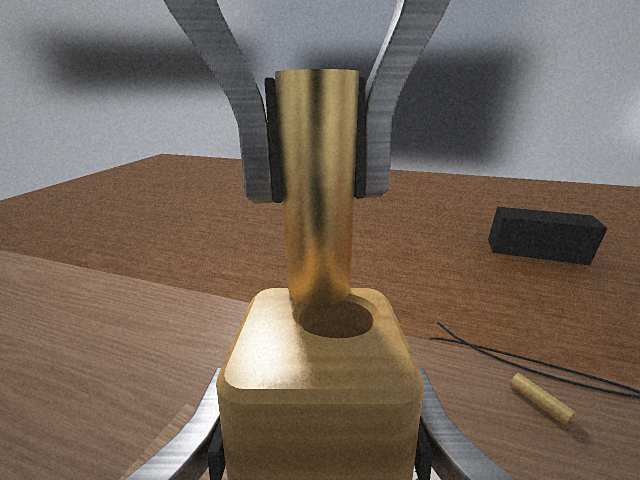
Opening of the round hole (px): (335, 312)
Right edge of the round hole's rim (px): (373, 312)
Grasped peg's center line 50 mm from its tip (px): (317, 99)
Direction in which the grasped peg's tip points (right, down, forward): [0.01, 0.90, 0.43]
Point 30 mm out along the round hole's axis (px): (338, 196)
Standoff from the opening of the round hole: 1.4 mm
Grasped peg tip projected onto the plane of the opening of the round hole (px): (319, 291)
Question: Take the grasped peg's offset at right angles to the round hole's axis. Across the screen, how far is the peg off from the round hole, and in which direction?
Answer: 4.6 mm to the left
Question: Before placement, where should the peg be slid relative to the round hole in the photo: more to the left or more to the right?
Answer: It should be slid more to the right.
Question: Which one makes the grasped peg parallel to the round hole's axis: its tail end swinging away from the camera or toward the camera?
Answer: Away
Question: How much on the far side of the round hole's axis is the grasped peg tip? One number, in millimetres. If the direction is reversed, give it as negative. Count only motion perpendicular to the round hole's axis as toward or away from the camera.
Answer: 11.8
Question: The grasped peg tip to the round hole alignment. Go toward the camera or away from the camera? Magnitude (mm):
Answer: Toward, 11.8 mm
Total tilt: 8 degrees
